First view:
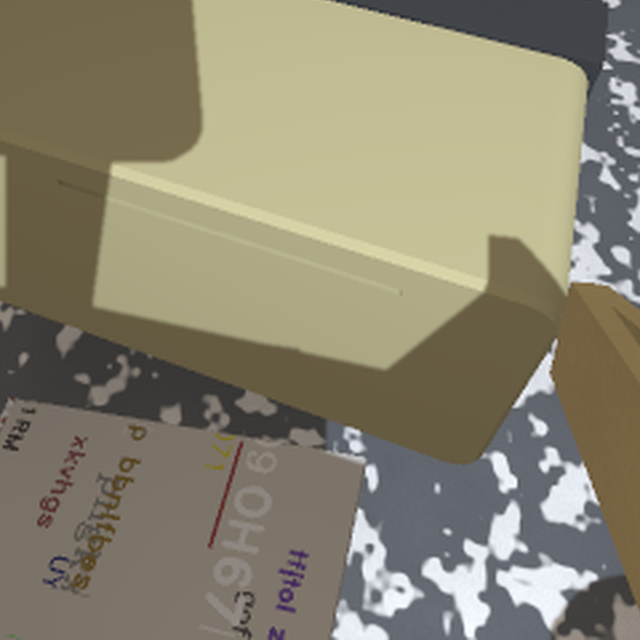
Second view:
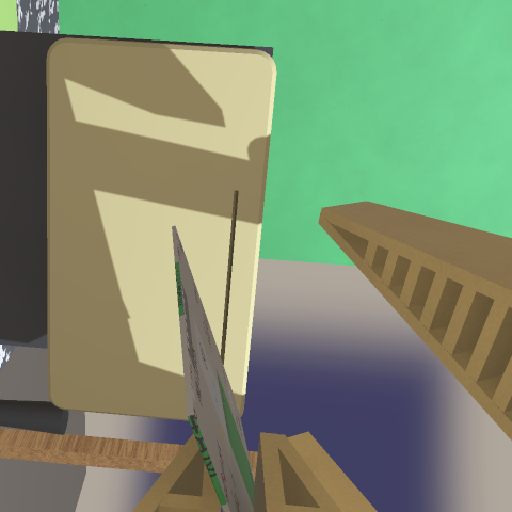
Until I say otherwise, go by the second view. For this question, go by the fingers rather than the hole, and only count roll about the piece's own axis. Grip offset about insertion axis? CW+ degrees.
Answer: -21°
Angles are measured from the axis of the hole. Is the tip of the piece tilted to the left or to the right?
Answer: The tip is tilted to the left.
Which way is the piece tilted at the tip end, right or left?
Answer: Left
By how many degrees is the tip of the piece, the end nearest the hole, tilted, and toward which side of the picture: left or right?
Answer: 7° to the left
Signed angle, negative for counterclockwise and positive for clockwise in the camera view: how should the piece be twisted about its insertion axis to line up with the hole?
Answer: 21°
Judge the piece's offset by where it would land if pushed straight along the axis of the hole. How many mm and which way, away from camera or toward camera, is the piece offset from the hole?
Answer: 2 mm away from the camera.
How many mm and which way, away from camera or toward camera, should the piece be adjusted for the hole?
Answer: 2 mm toward the camera.
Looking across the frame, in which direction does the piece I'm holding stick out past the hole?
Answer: To the left.
